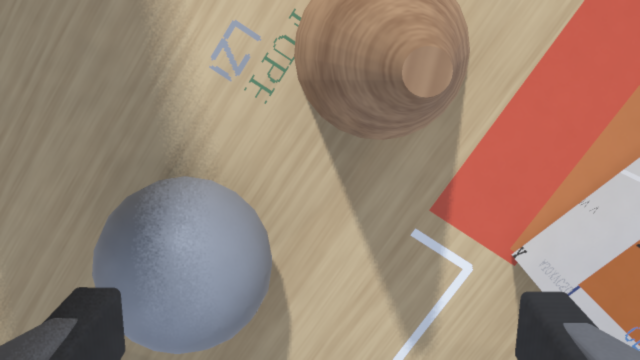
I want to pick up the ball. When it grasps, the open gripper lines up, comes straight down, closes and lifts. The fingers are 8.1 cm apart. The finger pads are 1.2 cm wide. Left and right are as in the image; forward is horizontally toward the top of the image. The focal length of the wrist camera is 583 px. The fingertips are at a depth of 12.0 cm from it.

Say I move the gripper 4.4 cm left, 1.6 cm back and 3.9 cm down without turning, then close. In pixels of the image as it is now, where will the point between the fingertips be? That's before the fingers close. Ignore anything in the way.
(164, 305)

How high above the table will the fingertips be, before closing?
5.0 cm

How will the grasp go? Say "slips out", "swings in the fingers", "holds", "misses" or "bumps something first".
slips out
